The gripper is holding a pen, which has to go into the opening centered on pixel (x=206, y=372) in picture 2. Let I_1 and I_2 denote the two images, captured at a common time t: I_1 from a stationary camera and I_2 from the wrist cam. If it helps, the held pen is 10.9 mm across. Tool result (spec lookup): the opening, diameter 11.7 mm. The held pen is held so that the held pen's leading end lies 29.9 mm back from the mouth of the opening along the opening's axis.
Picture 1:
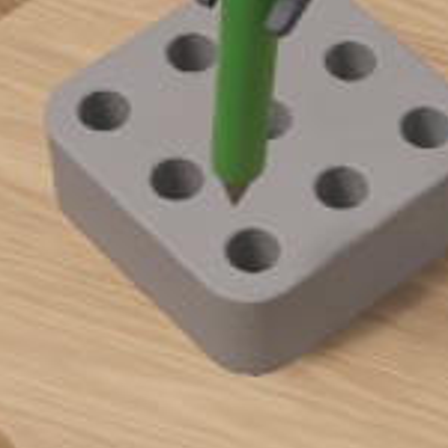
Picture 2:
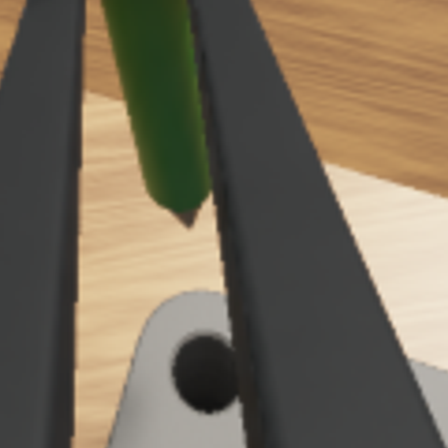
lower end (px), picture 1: [234, 204]
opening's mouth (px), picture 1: [253, 248]
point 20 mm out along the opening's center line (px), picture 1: [251, 193]
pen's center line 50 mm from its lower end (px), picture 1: [247, 57]
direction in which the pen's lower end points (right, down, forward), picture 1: [-0.11, 0.50, 0.86]
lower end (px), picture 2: [189, 226]
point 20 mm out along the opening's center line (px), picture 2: [208, 322]
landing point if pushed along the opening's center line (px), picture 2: [189, 306]
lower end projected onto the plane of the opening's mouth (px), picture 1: [238, 287]
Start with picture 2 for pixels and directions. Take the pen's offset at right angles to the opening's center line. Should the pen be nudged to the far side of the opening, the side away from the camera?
No
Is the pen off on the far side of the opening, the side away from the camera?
Yes
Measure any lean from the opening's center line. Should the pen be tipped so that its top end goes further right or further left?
right
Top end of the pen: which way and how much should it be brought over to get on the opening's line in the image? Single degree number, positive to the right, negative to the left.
5.4°
